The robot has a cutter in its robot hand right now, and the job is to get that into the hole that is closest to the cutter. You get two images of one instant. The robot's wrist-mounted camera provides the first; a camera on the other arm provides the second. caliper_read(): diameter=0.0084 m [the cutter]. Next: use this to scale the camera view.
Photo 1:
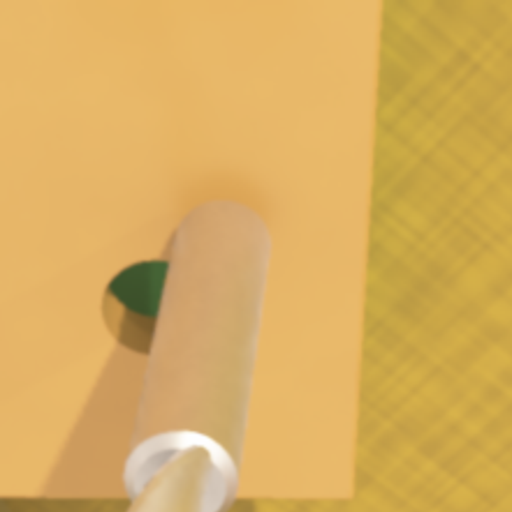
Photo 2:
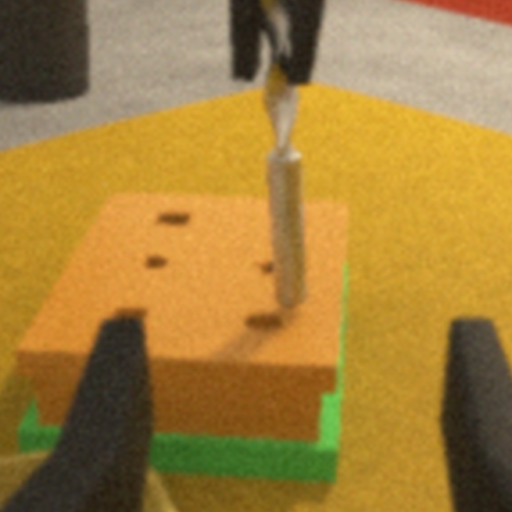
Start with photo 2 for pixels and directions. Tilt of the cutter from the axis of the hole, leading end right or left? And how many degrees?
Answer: Right, 4°
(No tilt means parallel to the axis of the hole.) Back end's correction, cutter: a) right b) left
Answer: a
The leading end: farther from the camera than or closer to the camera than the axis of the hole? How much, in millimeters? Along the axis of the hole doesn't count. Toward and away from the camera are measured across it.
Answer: Farther, 7.6 mm
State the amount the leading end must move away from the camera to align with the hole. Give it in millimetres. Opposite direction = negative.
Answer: -7.6
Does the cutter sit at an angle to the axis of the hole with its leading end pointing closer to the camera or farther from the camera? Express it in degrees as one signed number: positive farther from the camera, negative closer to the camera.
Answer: -1
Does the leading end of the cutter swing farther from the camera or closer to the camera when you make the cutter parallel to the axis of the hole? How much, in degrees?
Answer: Farther, 1°
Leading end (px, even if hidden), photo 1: [223, 240]
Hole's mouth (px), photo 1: [155, 308]
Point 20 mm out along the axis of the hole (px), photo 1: [147, 425]
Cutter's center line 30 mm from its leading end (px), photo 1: [191, 420]
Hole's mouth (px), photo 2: [263, 322]
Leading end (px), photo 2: [291, 302]
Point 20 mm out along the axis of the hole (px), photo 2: [265, 247]
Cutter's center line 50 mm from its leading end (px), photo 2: [281, 109]
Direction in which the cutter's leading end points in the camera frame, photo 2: [0.04, 0.87, 0.49]
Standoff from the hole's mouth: 2.1 mm
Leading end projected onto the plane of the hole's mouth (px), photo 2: [290, 309]
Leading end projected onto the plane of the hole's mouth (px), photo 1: [223, 228]
